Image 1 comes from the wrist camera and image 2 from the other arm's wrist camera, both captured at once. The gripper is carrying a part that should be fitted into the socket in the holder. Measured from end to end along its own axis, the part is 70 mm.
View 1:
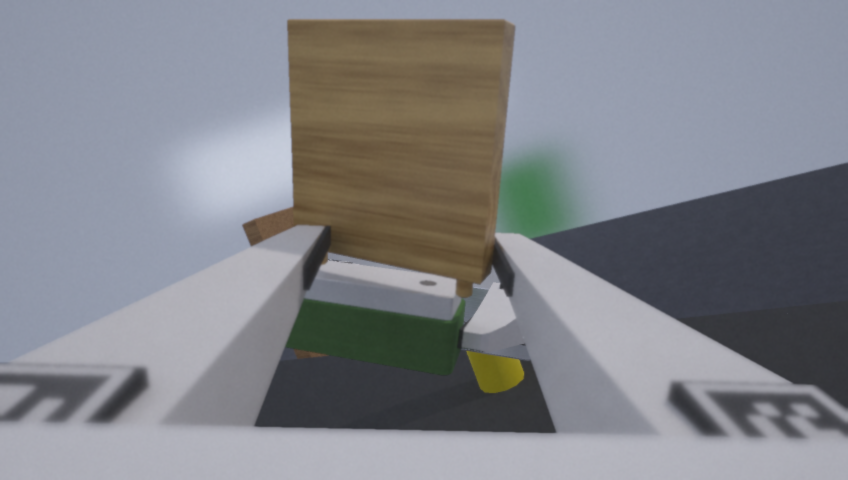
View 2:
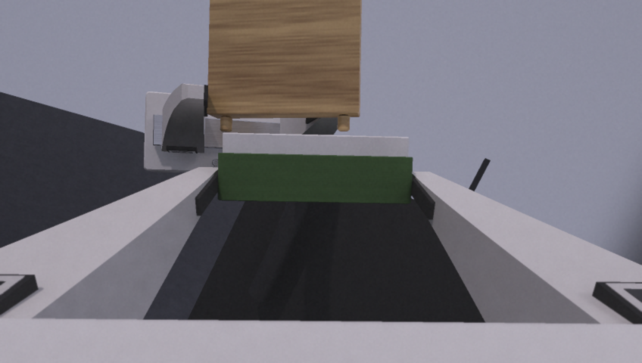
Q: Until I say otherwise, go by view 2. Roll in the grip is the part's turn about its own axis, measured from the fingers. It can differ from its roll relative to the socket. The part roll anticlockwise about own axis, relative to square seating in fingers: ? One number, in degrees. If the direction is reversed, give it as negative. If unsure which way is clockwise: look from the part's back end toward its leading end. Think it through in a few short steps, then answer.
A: Across its leading end, its midline runs from (220, 131) to (349, 130)
Square in the fingers, that would run from (214, 127) to (345, 135)
So it's rolled about 26° clockwise
So: -26
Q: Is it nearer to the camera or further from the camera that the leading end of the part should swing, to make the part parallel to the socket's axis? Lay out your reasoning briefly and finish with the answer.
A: Leading end at (283, 131)
30 mm back along its center line: (284, 56)
If it were straight, that would be at (284, 54)
The difference has a component of 1.7 px further from the camera
At about 0.69 px/mm, that's 1.7 / 0.69 = 2.5 mm
Its back end leans asin(2.5 / 30) = 5° that way, so its leading end points nearer to the camera
So: further
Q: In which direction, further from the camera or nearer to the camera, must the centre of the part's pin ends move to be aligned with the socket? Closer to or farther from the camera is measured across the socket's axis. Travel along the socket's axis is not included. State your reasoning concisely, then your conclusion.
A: View 2: leading end at (283, 131), socket at (316, 136)
View 1: leading end at (387, 278), socket at (354, 272)
Let g be the gap along the axis, d the offset away from view 2's camera, and s the offset to the right in view 2
s ≈ -12.8 mm
In view 2 it looks 1.6 mm out along the axis: 1.0 g - 0.05 d = 1.6
In view 1 it looks 9.7 mm across the axis (right is positive): -0.32 d - 0.95 s = 9.7
Solving: g = 2.0 mm, d = 7.7 mm
So: nearer
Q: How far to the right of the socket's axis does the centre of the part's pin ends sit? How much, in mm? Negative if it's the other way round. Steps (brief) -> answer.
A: Leading end at (283, 131), socket at (316, 136)
Gap along the axis ≈ 2.0 mm
Pushed straight in, it lands at (283, 136)
Its miss has a component of 32.9 px to the left
Scale that way ≈ 2.58 px/mm
Offset = 32.9 / 2.58 = 12.8 mm
So: -12.8
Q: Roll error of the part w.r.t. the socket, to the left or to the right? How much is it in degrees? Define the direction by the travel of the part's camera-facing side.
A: left, 10°
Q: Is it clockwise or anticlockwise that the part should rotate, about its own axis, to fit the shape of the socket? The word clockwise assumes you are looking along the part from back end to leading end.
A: anticlockwise
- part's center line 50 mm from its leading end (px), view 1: (392, 103)
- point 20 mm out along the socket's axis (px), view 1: (356, 210)
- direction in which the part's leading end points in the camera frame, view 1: [-0.05, 0.95, 0.31]
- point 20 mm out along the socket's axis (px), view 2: (317, 82)
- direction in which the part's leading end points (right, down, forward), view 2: [-0.02, 1.00, -0.02]
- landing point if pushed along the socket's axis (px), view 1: (387, 284)
